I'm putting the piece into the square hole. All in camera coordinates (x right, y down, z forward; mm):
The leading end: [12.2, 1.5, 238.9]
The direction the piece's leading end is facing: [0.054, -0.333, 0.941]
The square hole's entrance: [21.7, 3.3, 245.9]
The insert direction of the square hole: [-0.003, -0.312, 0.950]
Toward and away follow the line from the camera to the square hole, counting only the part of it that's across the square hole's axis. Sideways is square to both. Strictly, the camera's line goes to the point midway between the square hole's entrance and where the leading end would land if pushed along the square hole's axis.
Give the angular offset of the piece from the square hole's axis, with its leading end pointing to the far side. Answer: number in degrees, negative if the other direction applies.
-1

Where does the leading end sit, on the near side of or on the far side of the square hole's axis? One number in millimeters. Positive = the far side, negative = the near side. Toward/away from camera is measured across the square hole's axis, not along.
-6.0

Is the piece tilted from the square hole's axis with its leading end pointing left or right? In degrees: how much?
3° right

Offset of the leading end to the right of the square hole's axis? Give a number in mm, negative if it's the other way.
-8.5
